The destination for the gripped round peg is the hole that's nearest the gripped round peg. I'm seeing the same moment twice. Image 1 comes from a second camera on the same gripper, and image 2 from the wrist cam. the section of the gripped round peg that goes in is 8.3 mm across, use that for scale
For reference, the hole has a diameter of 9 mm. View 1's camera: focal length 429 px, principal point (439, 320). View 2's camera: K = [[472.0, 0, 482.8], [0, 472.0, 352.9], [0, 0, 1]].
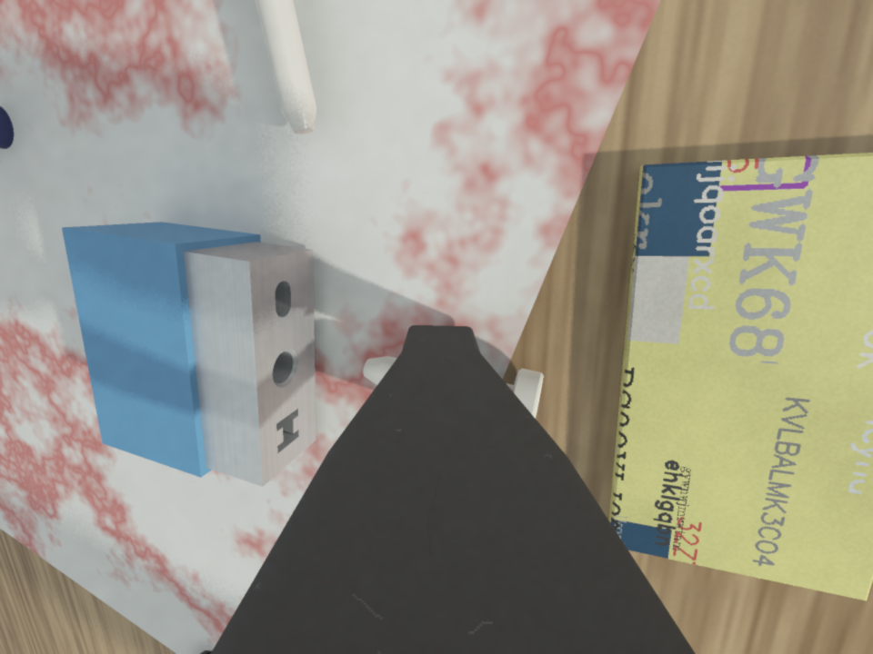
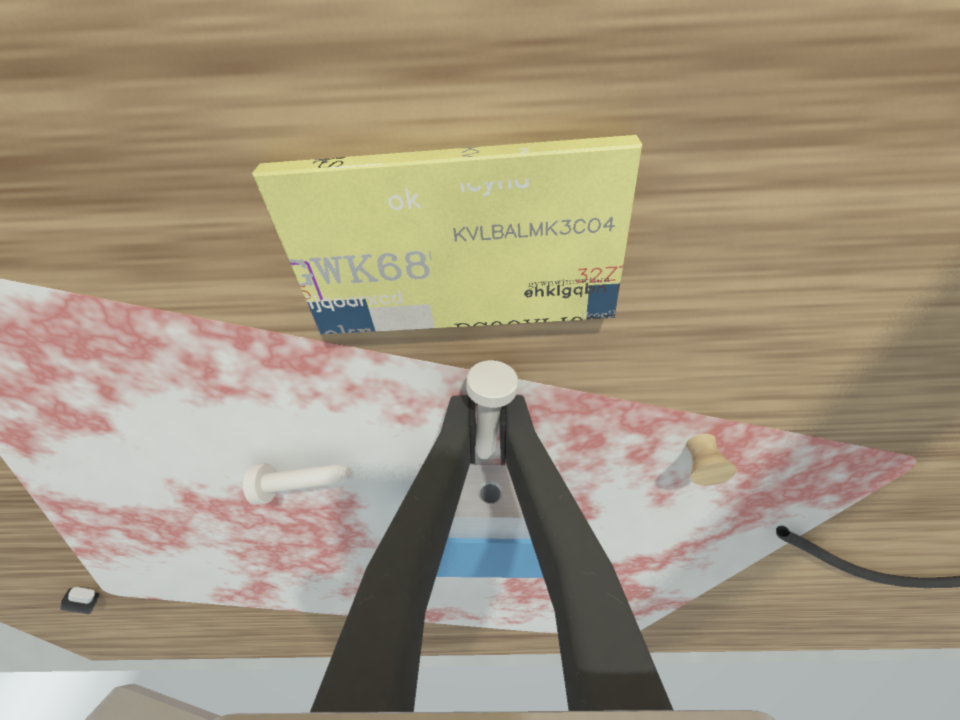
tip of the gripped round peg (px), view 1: (367, 367)
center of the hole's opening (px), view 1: (285, 368)
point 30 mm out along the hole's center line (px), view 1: (384, 391)
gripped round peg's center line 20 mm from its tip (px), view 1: (438, 384)
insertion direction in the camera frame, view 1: [-0.94, -0.16, 0.29]
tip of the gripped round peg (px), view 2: (484, 454)
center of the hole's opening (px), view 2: (490, 492)
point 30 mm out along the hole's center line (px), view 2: (494, 452)
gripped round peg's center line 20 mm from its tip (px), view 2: (487, 423)
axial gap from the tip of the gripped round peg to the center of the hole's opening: 23.1 mm
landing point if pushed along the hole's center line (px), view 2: (482, 484)
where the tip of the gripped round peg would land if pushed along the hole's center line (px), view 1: (294, 351)
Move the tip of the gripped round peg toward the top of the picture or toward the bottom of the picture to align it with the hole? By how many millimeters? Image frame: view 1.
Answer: 4.9 mm down
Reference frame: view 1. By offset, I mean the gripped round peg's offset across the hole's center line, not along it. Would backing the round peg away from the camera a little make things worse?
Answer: Yes
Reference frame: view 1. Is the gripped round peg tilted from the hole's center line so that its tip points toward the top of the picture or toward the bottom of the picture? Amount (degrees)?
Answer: 1.2° up
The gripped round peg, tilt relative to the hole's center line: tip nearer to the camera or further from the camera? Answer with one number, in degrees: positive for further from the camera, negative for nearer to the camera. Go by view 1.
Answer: -1.0
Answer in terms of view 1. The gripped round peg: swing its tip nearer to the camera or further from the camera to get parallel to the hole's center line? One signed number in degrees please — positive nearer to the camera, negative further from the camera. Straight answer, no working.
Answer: -1.0
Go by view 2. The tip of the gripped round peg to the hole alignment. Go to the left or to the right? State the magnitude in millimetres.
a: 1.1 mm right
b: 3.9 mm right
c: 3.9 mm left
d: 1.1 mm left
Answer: b
